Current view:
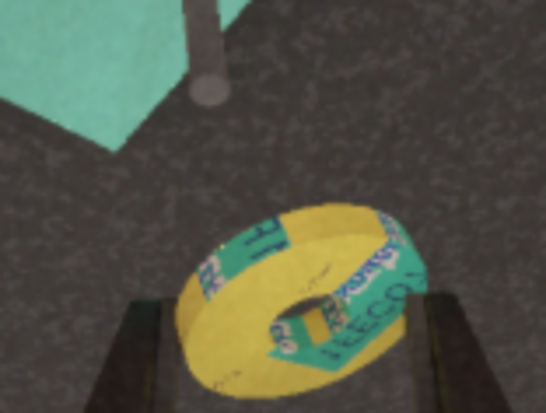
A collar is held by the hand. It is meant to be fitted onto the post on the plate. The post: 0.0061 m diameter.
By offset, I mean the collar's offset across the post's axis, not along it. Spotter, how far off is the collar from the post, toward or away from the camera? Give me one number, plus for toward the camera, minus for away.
+1.0 mm
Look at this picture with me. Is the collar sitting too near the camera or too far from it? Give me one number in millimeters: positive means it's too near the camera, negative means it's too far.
+1.0 mm
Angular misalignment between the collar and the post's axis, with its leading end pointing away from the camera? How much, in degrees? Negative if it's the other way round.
-2
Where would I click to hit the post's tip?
[209, 90]
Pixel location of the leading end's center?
[296, 292]
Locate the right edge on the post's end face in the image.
[229, 88]
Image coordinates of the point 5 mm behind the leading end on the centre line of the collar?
[309, 322]
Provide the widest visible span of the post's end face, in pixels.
39 px
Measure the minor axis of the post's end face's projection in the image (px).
31 px
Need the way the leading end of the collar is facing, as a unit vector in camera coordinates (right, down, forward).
[-0.32, -0.75, 0.58]
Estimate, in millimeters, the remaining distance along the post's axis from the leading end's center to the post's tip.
41.9 mm
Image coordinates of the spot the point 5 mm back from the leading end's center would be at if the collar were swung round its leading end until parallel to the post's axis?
[301, 323]
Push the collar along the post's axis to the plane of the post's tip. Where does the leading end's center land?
[261, 78]
